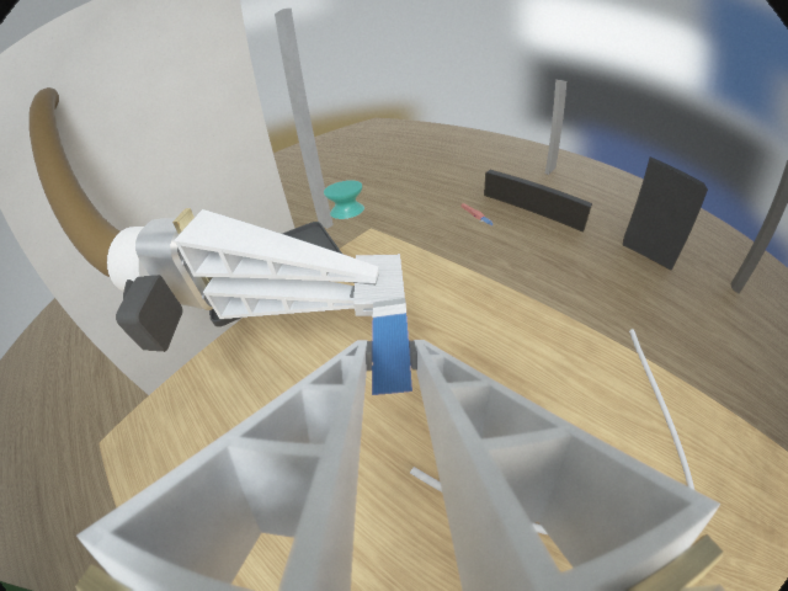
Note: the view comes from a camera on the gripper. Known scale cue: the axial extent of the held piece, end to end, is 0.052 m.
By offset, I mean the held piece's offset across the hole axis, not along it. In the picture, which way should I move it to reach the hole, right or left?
left

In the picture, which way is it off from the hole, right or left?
right

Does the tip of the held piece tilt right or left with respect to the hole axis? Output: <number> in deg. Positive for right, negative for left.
+1

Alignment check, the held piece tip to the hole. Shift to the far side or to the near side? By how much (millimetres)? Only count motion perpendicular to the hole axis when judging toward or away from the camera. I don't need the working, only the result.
far side, 7.9 mm

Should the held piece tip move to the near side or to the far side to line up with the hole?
far side

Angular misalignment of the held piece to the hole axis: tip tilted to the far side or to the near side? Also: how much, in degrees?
far side, 3 degrees

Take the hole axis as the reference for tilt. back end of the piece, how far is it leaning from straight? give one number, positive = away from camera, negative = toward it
-3°

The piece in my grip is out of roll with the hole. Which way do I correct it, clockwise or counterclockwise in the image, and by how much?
Clockwise, by 11°.

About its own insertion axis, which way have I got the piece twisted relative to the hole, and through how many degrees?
Counterclockwise, through 11 degrees.

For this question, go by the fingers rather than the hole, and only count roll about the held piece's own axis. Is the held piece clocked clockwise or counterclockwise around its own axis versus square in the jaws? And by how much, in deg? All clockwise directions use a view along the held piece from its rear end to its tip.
counterclockwise, 11 degrees
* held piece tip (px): (389, 300)
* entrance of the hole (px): (379, 309)
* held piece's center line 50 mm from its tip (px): (391, 388)
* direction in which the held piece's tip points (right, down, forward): [-0.03, -0.73, 0.68]

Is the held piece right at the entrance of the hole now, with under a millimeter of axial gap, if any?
yes
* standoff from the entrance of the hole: 0.8 mm
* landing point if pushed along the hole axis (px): (389, 299)
